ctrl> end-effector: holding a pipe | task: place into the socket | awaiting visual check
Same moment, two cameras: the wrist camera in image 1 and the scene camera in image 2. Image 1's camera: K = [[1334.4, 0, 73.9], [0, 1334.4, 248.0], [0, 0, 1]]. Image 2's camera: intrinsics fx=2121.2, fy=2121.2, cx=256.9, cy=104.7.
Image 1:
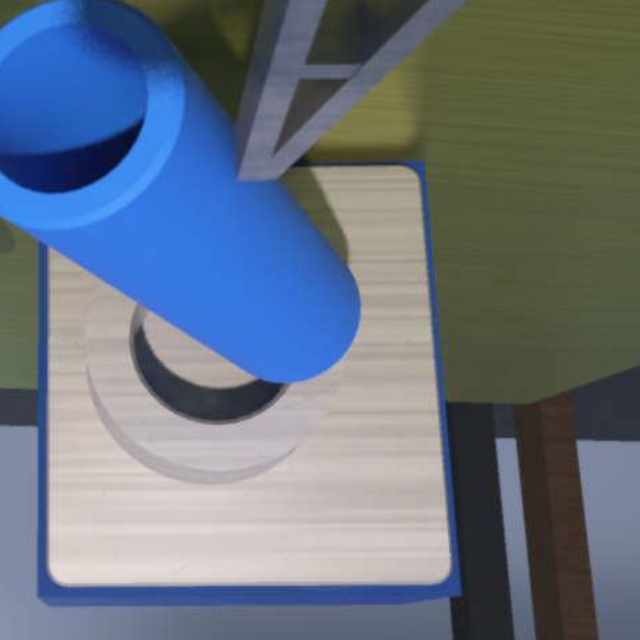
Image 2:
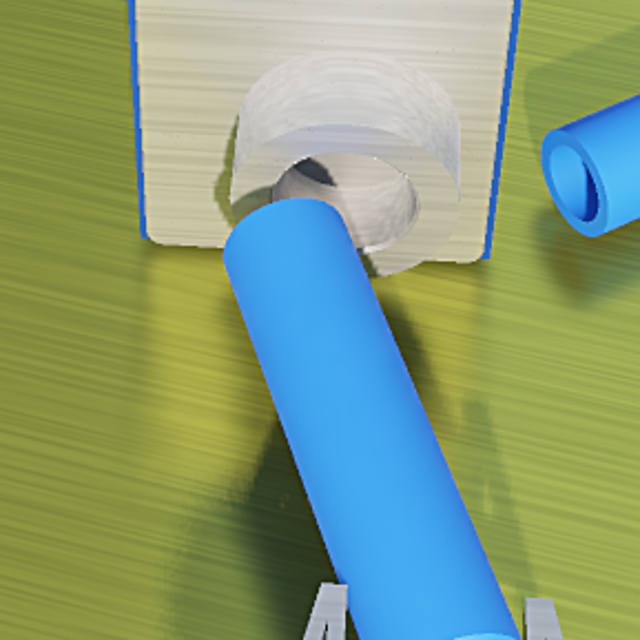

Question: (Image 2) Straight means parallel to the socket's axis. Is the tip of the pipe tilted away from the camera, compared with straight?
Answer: Yes

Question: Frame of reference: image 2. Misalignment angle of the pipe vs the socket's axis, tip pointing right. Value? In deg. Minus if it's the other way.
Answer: -20

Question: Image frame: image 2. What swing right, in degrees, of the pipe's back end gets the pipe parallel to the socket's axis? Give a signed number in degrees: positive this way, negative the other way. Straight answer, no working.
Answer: -20

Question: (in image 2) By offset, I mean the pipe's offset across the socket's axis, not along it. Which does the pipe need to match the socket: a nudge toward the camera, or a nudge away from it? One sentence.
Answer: It needs a nudge toward the camera.

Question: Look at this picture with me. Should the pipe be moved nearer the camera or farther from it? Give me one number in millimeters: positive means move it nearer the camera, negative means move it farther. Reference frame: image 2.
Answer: +3 mm

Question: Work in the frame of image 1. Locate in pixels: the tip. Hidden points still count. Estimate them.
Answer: (286, 309)

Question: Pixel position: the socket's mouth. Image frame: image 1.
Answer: (215, 338)

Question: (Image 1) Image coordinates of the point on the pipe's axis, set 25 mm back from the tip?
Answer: (240, 268)

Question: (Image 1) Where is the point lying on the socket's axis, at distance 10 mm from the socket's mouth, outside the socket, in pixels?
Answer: (221, 322)

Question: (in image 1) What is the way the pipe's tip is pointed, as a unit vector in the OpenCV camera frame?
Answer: [0.36, 0.24, 0.90]

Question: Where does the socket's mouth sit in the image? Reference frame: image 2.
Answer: (344, 204)

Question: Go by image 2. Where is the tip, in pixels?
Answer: (284, 243)

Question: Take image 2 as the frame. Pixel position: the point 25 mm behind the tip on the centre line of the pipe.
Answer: (329, 359)

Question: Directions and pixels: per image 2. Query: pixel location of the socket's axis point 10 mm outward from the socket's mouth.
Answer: (341, 251)

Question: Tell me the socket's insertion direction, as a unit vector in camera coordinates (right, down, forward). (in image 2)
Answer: [0.08, -0.71, 0.70]

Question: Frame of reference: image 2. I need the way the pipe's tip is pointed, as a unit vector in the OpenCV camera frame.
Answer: [-0.27, -0.66, 0.70]

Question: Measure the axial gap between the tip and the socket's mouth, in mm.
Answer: 7

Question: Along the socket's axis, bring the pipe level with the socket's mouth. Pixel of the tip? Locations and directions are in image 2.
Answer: (287, 211)

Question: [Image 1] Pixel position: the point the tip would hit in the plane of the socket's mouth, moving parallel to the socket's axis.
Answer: (279, 321)

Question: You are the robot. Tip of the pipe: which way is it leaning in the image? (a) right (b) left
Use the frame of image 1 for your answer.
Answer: a

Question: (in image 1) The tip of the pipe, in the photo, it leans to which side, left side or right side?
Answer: right
